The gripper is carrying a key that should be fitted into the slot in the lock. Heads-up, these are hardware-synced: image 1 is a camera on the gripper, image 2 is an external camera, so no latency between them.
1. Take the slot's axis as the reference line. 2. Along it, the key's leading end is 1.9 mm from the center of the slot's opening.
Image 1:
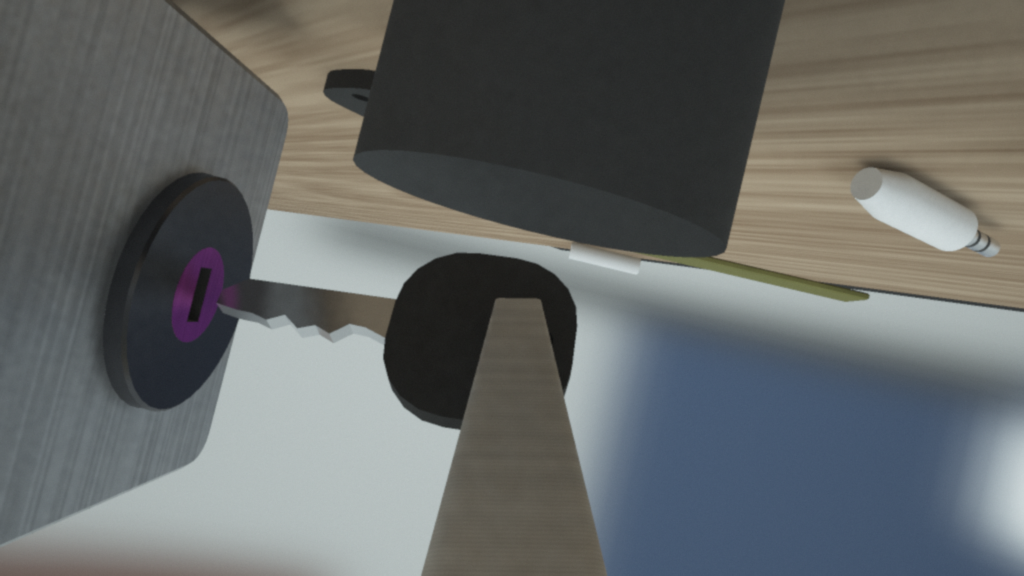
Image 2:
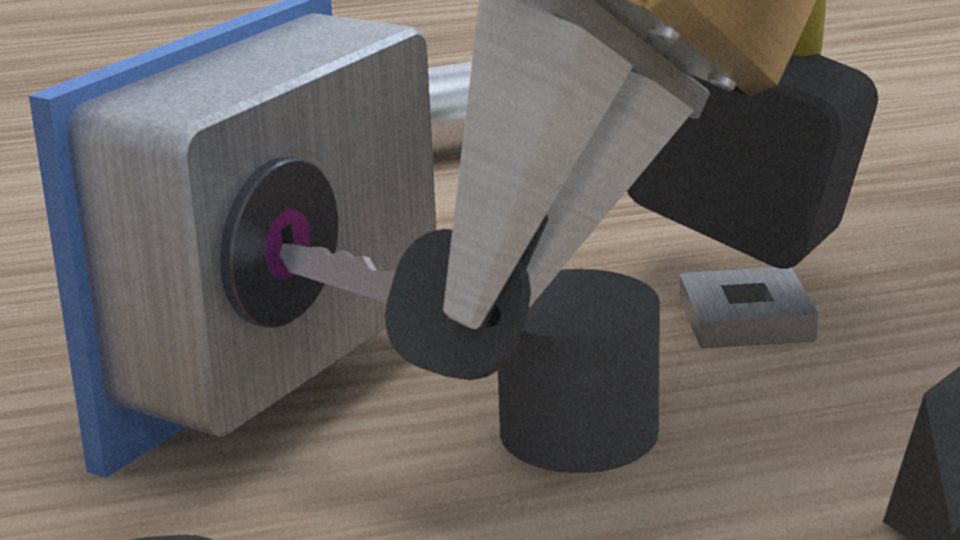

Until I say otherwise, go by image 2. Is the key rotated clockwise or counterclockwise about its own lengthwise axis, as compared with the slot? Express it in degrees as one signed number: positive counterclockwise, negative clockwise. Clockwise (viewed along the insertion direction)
-29
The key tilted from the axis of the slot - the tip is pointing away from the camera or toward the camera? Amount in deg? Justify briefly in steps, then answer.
Tip at [285, 250]
30 mm back along its center line: [428, 295]
If it were straight, that would be at [424, 282]
The difference has a component of 8.0 px away from the camera
At about 3.07 px/mm, that's 8.0 / 3.07 = 2.6 mm
Its rear end leans asin(2.6 / 30) = 5° that way, so its tip points toward the camera
=> toward, 5°
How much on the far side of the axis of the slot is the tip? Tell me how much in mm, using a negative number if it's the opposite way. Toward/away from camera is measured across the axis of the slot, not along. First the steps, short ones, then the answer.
Image 2: tip at [285, 250], slot at [287, 244]
Image 1: tip at [222, 301], slot at [199, 294]
Let g be the gap along the axis, d the offset away from image 2's camera, and s the offset downward in image 2
s ≈ 1.2 mm
In image 2 it looks -0.2 mm out along the axis: 0.8 g + 0.6 d = -0.2
In image 1 it looks 3.0 mm out along the axis: 0.91 g - 0.39 d + 0.17 s = 3.0
Solving: g = 1.9 mm, d = -2.8 mm
=> -2.8
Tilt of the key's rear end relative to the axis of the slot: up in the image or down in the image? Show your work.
Tip at [285, 250]
30 mm back along its center line: [428, 295]
If it were straight, that would be at [424, 282]
The difference has a component of 12.2 px down in the image
At about 5.87 px/mm, that's 12.2 / 5.87 = 2.1 mm
Its rear end leans asin(2.1 / 30) = 4° that way, so its tip points up in the image
=> down
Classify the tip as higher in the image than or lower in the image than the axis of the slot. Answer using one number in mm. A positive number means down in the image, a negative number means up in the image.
1.2
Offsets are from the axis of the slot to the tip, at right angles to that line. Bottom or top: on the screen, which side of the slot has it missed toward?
bottom
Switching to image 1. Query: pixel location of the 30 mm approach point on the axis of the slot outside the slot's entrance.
[420, 350]
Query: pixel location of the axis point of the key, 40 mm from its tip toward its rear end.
[515, 343]
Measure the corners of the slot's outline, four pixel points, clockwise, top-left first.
[200, 266], [211, 268], [197, 321], [186, 321]
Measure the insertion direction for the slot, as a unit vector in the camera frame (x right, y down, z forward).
[-0.97, -0.24, 0.04]
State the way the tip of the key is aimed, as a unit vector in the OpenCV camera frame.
[-0.99, -0.14, 0.07]
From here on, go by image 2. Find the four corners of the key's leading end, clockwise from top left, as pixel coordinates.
[283, 243], [290, 245], [287, 256], [279, 254]
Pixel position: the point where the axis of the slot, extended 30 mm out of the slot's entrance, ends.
[425, 275]
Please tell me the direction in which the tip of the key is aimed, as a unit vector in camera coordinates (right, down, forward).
[-0.87, -0.26, 0.42]
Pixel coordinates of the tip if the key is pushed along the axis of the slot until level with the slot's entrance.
[277, 248]
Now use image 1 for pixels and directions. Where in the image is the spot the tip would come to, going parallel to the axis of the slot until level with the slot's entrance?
[209, 298]
